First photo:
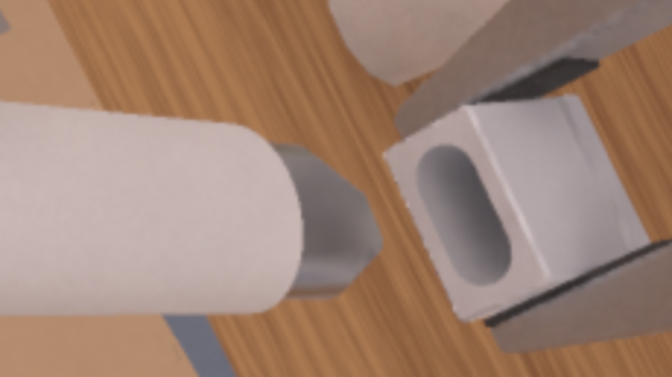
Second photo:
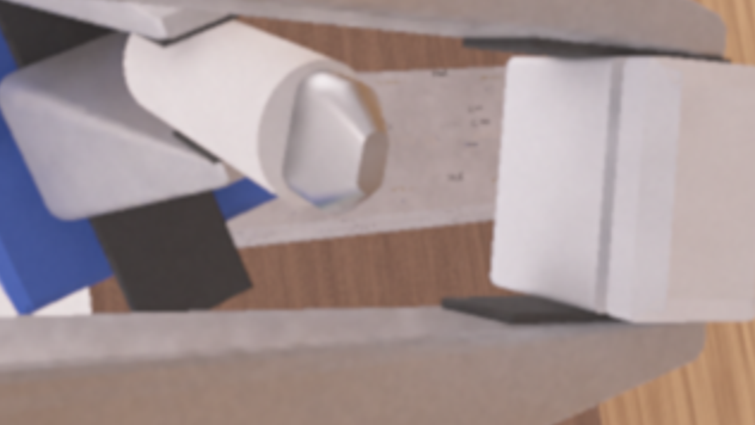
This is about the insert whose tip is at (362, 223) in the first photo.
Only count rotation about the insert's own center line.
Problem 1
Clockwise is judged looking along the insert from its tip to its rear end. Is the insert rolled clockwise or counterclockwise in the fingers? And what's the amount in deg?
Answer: 31 deg clockwise
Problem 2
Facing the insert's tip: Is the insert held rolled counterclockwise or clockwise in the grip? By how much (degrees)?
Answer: 31 deg clockwise
